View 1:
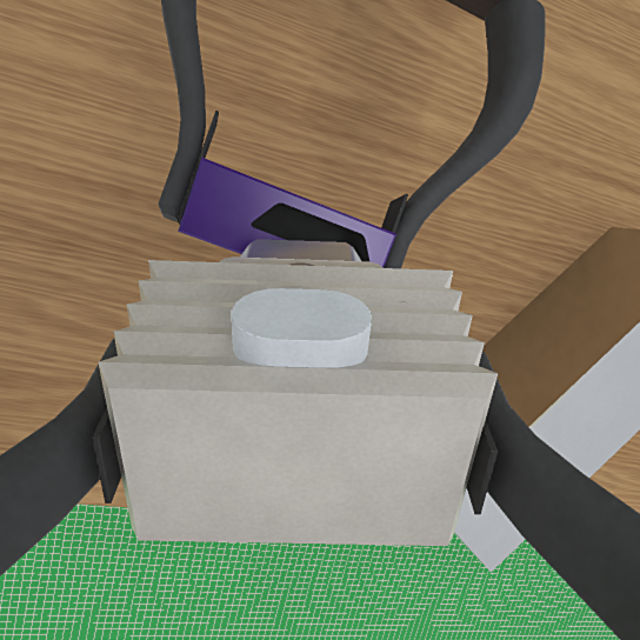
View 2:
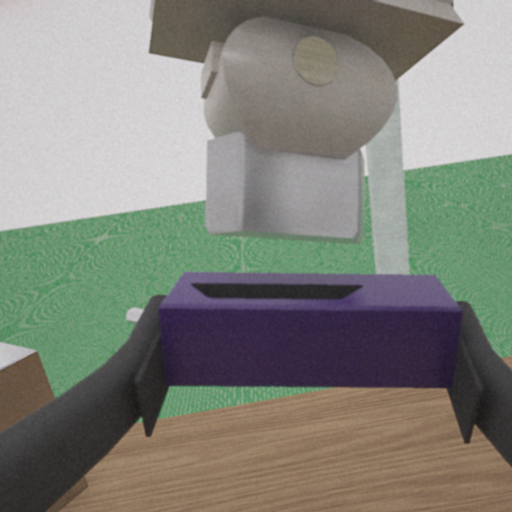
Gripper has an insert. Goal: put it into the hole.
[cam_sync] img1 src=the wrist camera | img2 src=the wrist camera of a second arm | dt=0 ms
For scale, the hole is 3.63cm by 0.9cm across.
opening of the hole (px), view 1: [317, 234]
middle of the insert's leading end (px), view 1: [301, 255]
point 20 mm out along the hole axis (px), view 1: [329, 237]
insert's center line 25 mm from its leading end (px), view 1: [300, 302]
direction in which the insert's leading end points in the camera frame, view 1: [-0.01, -0.57, 0.82]
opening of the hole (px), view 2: [276, 291]
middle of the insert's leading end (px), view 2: [294, 237]
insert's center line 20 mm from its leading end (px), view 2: [295, 142]
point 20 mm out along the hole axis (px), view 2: [275, 191]
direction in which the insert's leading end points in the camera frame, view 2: [-0.01, 1.00, -0.02]
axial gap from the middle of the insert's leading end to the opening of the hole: 9.5 mm
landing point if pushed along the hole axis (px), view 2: [294, 280]
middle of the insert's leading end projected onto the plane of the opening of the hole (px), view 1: [296, 252]
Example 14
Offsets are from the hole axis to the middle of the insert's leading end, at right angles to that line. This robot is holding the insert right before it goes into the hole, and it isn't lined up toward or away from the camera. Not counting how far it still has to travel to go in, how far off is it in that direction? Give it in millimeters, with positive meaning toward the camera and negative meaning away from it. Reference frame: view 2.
-6.7 mm
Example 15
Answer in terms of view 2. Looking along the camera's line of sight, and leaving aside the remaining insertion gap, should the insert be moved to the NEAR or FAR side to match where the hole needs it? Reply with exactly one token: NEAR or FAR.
NEAR
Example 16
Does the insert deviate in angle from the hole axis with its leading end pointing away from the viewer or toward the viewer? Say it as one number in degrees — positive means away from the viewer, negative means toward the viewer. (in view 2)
-22.8
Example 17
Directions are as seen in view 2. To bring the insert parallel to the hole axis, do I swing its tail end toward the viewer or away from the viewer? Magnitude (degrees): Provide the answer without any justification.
22.8° toward
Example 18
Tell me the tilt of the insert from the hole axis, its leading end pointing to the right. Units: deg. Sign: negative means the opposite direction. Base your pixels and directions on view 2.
-0.8
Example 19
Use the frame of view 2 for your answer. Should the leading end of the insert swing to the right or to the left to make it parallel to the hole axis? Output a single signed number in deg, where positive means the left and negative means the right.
-0.8
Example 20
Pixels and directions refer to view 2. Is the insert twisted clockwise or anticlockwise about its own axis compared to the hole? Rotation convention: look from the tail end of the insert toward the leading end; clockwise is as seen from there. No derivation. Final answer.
anticlockwise
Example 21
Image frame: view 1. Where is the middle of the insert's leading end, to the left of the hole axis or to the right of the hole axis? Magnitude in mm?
5.8 mm left
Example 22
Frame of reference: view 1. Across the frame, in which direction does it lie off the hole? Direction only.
left
